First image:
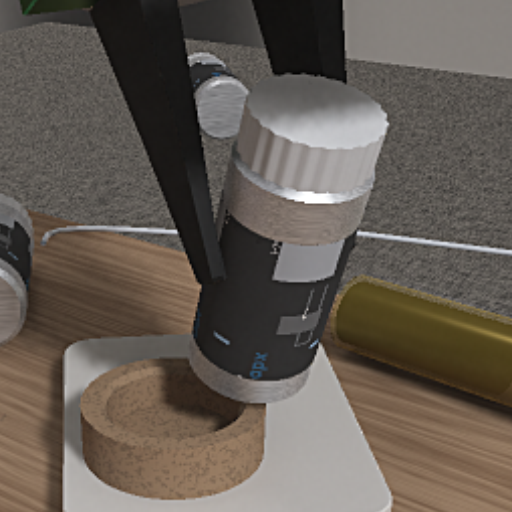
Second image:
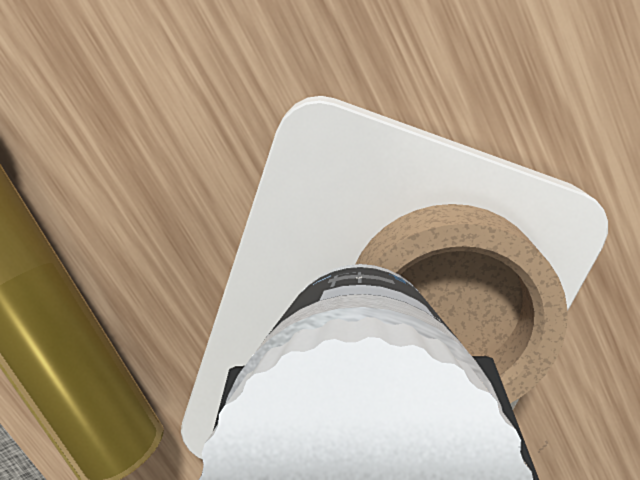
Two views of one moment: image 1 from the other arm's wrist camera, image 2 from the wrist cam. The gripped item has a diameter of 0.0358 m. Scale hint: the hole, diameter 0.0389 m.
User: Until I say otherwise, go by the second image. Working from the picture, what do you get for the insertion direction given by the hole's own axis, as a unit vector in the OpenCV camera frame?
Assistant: [0.03, -0.34, 0.94]
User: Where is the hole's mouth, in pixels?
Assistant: (456, 327)
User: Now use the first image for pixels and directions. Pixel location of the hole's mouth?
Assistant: (172, 400)
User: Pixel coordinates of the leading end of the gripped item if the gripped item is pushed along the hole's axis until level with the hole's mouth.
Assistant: (246, 383)
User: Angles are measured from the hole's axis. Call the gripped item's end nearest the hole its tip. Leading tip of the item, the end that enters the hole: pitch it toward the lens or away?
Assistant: Toward the lens
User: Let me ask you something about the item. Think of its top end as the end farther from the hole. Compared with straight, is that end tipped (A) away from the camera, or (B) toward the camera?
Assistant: B
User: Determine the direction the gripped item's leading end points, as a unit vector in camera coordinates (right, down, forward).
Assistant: [-0.10, 0.69, 0.72]
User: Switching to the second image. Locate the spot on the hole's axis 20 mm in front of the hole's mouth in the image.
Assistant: (473, 371)
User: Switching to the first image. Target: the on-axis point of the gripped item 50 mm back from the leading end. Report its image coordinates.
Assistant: (285, 225)
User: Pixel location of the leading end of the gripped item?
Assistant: (247, 364)
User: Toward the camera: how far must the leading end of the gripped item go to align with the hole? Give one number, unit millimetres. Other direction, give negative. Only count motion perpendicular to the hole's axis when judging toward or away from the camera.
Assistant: +10.8
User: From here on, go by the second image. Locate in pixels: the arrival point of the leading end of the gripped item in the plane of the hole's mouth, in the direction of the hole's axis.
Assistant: (359, 325)
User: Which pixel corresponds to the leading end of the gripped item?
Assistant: (359, 338)
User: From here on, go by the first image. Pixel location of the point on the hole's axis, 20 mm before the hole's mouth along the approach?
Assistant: (172, 338)
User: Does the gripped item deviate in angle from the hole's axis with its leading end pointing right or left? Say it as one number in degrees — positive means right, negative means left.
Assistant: -9
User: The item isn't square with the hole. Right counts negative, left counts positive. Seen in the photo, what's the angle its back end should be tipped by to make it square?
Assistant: 9°
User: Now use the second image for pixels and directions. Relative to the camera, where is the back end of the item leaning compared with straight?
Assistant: Toward the camera
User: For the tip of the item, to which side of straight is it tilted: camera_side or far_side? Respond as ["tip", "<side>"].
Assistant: ["tip", "far_side"]
